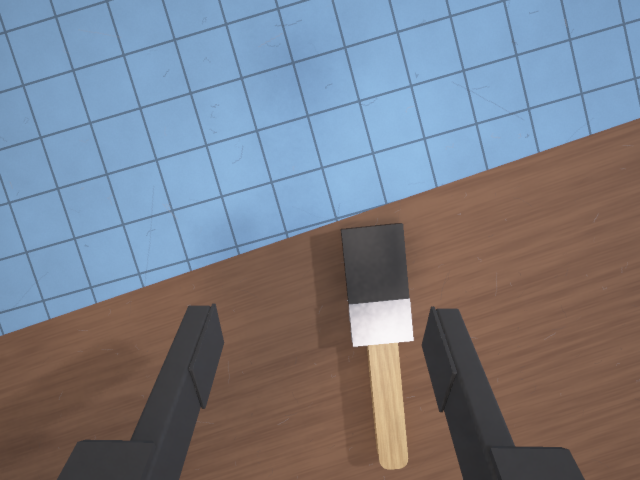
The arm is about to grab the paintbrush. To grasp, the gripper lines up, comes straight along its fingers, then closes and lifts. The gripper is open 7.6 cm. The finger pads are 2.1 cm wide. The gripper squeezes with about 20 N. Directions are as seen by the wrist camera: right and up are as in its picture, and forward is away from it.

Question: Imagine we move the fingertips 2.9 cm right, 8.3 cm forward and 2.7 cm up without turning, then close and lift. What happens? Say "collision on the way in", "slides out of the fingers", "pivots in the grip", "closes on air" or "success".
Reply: success

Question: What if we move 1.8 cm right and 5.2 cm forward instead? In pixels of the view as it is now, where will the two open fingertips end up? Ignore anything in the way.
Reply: (283, 300) and (431, 302)

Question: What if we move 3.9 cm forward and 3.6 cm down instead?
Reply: (242, 379) and (402, 382)

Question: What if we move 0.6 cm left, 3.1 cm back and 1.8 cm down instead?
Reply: (168, 412) and (434, 416)

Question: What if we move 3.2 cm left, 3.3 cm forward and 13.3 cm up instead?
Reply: (170, 20) and (335, 21)

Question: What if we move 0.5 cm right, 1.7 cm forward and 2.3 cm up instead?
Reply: (243, 259) and (426, 261)

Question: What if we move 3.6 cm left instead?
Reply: (123, 323) and (328, 326)
